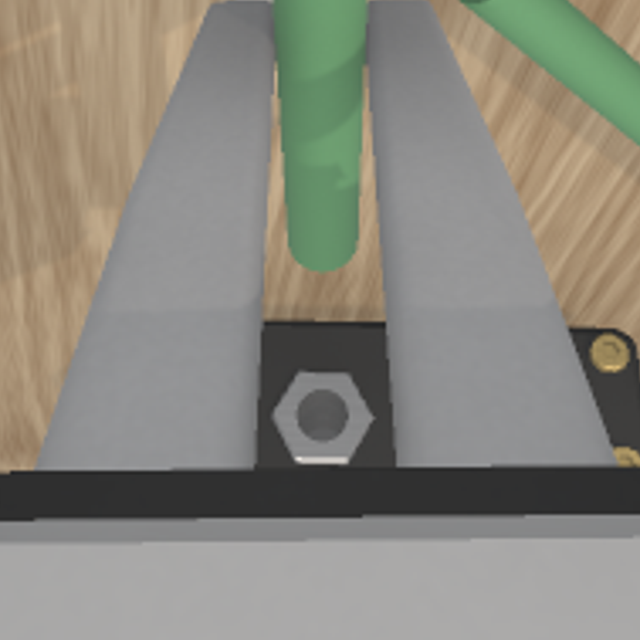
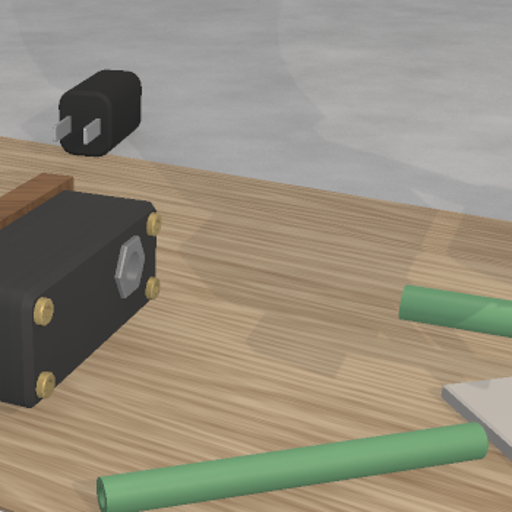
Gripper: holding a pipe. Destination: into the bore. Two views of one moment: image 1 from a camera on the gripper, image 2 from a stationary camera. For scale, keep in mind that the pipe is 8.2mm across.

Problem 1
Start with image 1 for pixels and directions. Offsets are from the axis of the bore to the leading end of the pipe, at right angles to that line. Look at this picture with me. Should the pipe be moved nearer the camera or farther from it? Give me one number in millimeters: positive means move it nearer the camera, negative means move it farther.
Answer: -2.7 mm
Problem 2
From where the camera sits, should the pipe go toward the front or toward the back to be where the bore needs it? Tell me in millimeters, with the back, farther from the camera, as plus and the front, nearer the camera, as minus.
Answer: +2.7 mm
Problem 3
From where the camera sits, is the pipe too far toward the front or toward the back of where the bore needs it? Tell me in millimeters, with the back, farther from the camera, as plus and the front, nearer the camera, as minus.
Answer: -2.7 mm
